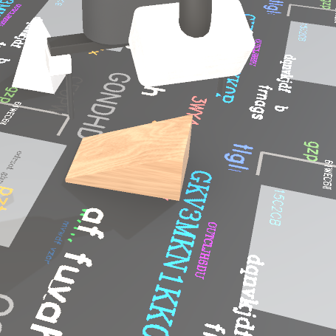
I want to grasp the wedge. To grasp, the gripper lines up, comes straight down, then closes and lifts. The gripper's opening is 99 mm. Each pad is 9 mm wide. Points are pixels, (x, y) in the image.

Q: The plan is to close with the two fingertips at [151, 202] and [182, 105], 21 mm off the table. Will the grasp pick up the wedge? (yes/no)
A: yes
